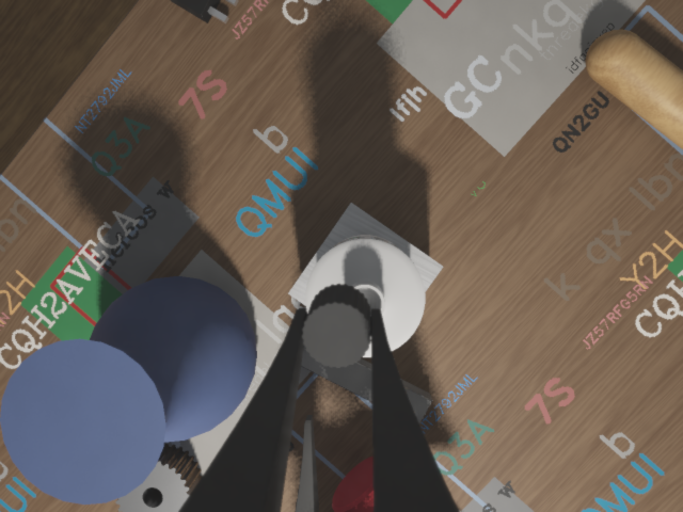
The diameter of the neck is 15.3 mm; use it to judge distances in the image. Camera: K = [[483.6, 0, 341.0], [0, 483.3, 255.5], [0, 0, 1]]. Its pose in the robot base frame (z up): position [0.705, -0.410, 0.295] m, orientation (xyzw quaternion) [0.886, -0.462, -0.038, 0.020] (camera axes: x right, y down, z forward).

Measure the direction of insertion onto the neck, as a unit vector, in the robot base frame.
[0.00, 0.00, -1.00]
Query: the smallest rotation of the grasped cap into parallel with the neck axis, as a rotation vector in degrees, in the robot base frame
[-5, 7, 0]
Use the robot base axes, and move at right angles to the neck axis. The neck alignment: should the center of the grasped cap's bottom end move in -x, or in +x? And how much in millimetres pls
+x, 4.4 mm
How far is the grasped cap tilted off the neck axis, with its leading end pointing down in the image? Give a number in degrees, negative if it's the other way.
-9
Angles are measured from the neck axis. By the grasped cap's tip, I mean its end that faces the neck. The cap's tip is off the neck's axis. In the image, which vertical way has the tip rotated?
Up
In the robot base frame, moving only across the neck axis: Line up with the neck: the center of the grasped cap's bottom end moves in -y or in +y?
-y
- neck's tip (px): (364, 304)
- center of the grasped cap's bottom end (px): (340, 312)
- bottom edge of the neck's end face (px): (364, 324)
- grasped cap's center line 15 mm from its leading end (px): (337, 329)
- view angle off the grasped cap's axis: 20°
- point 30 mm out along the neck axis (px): (364, 320)
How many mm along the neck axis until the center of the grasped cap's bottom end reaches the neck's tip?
Can't tell exactly from nearly end-on: probably 14 to 33 mm. A look from the side would help.
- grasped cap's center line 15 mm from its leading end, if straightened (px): (337, 322)
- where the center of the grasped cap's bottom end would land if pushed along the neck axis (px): (342, 303)
